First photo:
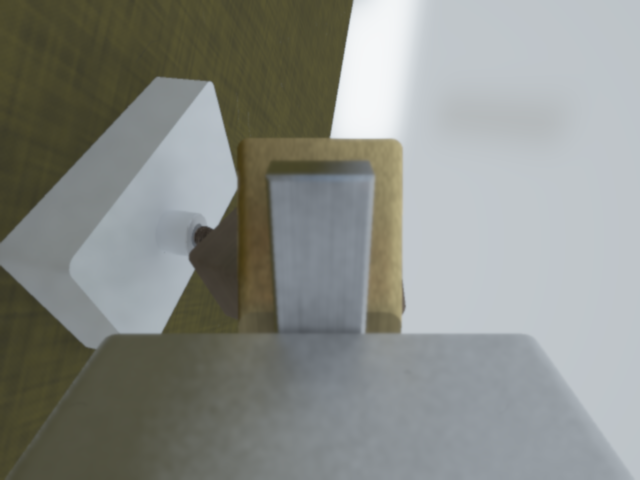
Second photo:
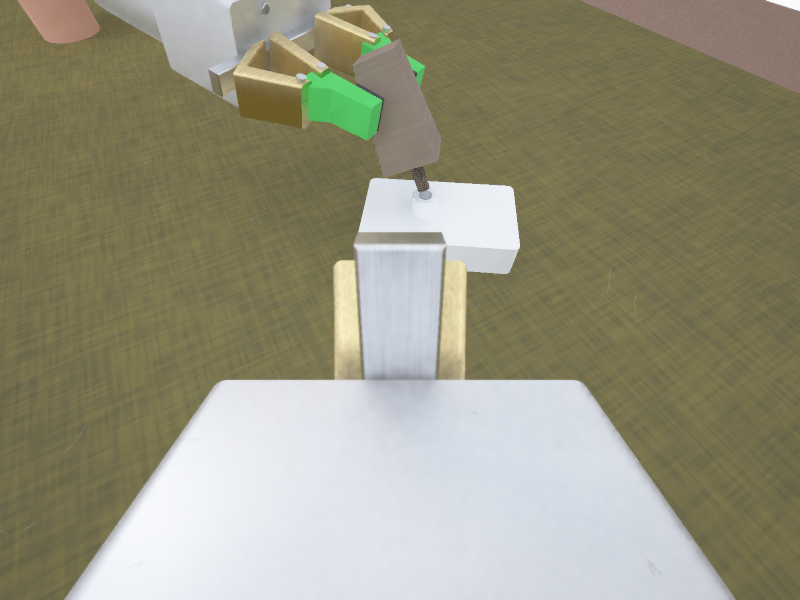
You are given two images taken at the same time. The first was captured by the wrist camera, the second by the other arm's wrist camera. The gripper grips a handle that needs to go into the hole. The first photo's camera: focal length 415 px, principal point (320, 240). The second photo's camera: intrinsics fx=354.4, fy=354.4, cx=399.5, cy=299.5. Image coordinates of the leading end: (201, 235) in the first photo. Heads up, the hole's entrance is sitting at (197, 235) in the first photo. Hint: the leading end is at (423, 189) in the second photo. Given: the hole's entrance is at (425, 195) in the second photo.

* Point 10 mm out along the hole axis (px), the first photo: (222, 239)
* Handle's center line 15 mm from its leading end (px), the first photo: (229, 248)
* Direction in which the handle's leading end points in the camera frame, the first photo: [-0.80, -0.30, 0.52]
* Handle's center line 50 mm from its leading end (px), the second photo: (395, 107)
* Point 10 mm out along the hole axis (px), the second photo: (426, 181)
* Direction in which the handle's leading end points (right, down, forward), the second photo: [0.35, 0.69, 0.64]
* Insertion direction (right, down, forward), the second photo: [0.01, 0.56, 0.83]
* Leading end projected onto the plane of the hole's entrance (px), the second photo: (423, 192)
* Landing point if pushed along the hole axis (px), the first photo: (194, 234)
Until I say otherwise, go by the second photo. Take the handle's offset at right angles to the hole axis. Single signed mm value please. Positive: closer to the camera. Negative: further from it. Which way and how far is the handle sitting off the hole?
-2.1
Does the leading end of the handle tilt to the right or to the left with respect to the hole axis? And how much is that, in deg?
Right, 21 degrees
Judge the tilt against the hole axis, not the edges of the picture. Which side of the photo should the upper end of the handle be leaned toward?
The right.
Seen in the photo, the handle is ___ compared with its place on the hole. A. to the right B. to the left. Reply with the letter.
B
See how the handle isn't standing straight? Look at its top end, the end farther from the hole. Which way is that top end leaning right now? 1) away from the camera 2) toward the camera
1
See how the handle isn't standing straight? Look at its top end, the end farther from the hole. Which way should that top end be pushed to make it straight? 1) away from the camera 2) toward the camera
2
